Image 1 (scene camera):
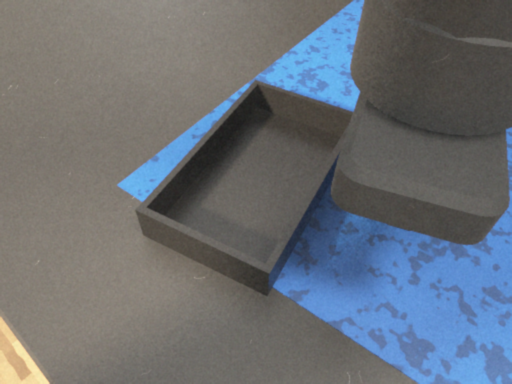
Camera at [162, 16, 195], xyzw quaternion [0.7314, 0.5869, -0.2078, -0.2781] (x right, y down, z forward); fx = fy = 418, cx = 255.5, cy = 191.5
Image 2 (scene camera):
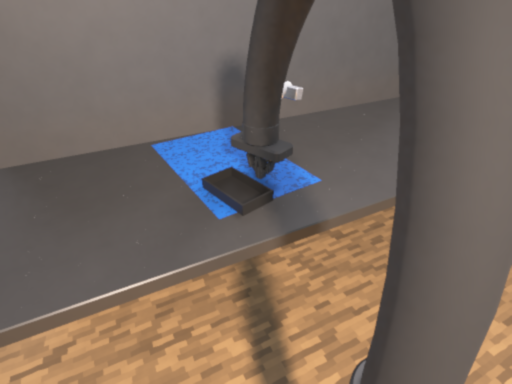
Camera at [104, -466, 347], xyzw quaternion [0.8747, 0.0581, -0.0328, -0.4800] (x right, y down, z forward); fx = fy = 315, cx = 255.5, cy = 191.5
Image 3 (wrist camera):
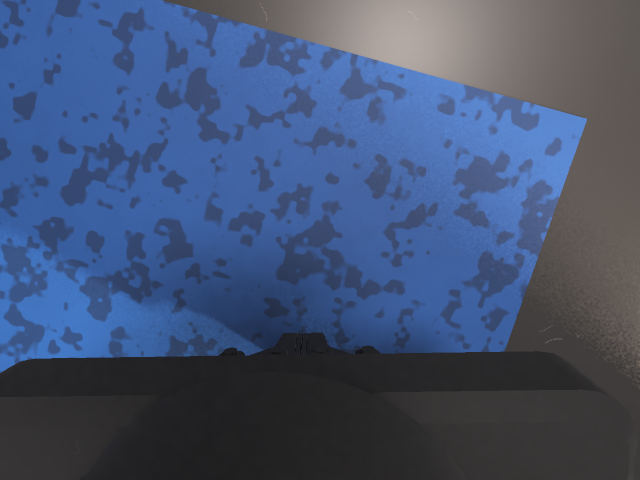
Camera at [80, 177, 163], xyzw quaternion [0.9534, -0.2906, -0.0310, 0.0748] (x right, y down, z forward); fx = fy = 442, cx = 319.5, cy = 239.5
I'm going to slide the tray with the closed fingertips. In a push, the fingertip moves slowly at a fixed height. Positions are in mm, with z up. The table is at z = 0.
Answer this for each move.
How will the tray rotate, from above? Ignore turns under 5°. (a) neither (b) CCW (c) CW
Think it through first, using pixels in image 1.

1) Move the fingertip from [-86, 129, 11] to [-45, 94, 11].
Center of mass: [260, 174]
Path: [323, 82] to [293, 123]
The line of the push goes through the center of mass.
That leaves almost no lever to turn it.
Answer: a
